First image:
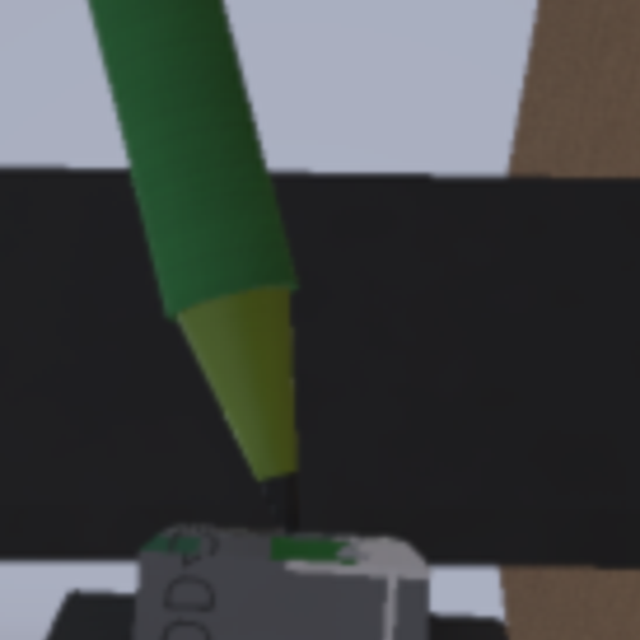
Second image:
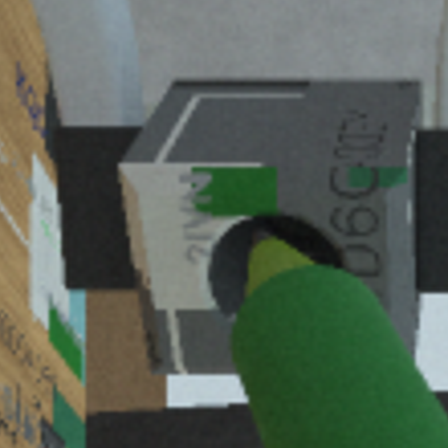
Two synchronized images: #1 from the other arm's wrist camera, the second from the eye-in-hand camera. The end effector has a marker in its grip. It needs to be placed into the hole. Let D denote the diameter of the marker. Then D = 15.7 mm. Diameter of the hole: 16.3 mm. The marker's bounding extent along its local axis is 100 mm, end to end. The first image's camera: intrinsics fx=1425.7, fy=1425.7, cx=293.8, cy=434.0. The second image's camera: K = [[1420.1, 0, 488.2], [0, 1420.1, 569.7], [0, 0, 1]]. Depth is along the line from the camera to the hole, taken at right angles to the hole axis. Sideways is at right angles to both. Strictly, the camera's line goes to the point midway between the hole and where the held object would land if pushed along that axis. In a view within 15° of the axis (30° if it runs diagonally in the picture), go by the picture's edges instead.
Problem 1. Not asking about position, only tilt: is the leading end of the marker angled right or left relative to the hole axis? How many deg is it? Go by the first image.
Right, 18 degrees

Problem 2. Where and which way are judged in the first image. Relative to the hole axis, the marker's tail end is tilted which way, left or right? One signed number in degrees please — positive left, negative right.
+18

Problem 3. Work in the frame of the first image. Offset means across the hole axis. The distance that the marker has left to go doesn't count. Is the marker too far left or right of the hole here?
right

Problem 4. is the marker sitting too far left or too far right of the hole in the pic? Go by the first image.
too far right

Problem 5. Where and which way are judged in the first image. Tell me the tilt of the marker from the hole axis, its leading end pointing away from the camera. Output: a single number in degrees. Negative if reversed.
-1

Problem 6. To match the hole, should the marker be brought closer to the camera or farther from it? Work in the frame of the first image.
Farther

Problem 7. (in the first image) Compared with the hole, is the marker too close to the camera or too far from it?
Too close

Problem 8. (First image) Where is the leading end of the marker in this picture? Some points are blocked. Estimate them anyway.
(292, 533)

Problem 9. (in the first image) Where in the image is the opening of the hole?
(282, 534)

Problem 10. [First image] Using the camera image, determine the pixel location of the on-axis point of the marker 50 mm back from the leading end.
(186, 121)

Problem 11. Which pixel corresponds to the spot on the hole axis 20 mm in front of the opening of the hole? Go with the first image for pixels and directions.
(292, 369)

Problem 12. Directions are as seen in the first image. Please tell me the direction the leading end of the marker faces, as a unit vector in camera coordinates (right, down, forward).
[0.25, 0.97, -0.04]

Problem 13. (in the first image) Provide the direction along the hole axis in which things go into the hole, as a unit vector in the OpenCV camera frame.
[-0.06, 1.00, -0.03]

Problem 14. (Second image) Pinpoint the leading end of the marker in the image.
(260, 235)

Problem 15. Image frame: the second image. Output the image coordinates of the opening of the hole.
(276, 283)

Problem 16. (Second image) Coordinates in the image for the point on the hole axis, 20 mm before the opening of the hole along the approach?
(251, 361)

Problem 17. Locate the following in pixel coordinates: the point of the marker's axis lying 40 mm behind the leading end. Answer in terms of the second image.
(336, 396)

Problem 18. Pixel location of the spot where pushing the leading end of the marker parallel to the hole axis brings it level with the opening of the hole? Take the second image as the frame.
(260, 234)

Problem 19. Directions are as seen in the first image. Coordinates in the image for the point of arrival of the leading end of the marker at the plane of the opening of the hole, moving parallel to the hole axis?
(292, 537)

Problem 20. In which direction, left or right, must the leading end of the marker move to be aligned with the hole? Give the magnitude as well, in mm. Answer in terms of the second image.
Right, 3.5 mm

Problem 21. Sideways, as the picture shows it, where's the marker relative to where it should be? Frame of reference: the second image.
Too far left
